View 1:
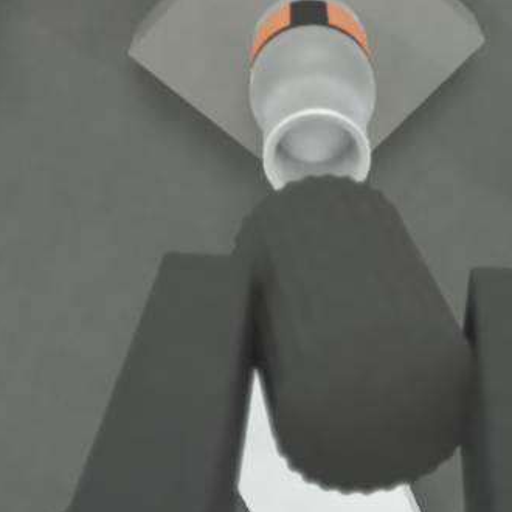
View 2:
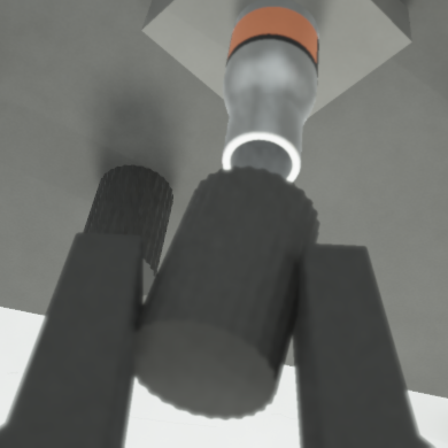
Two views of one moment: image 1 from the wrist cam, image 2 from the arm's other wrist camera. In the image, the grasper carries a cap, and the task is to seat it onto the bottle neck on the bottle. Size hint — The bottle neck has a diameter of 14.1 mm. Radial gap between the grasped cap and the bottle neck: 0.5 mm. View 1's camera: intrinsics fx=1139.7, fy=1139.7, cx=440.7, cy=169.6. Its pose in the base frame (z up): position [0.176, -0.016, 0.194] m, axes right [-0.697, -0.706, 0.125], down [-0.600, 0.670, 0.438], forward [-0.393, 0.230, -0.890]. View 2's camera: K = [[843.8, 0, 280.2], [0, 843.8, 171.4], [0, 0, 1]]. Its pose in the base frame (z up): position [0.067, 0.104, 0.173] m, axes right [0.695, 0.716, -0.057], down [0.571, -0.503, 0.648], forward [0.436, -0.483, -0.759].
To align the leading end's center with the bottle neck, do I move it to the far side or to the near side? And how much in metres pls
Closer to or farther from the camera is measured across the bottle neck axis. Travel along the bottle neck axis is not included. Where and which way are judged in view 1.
Near side, 0.0038 m
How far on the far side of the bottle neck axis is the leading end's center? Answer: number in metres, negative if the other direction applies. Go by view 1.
0.0038
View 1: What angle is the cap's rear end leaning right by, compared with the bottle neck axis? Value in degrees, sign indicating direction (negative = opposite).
9
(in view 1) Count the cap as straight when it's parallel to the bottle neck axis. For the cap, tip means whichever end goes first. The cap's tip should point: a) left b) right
b
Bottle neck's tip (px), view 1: (317, 159)
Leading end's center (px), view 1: (319, 253)
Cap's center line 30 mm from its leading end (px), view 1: (378, 404)
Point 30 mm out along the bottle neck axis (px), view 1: (325, 278)
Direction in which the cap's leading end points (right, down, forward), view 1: [-0.28, -0.43, 0.86]
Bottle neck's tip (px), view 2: (261, 164)
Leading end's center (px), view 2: (254, 217)
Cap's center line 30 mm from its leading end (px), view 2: (201, 368)
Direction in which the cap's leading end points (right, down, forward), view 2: [0.21, -0.63, 0.75]
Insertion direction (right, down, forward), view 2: [0.06, -0.65, 0.76]
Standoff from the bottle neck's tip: 0.0178 m
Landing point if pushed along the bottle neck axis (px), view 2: (263, 147)
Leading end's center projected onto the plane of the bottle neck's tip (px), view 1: (315, 185)
